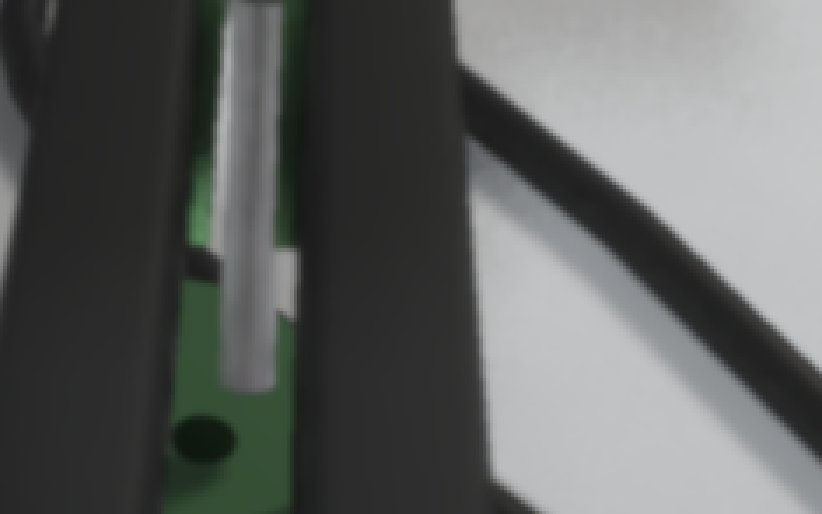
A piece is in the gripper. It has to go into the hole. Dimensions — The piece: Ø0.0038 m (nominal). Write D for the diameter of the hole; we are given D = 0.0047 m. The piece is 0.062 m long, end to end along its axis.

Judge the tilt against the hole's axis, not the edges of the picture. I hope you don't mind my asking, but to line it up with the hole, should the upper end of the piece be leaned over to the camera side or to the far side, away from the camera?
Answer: Camera side

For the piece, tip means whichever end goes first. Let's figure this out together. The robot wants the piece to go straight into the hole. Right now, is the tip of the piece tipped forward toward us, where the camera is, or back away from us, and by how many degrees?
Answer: Forward toward us, 21 degrees.

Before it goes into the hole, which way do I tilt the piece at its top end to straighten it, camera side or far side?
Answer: Camera side

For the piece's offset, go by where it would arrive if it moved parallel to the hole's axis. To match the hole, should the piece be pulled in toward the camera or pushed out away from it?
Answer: Pulled in

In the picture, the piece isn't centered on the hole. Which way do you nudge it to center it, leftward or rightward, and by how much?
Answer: Leftward, 2.7 mm

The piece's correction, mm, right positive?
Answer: -2.7 mm
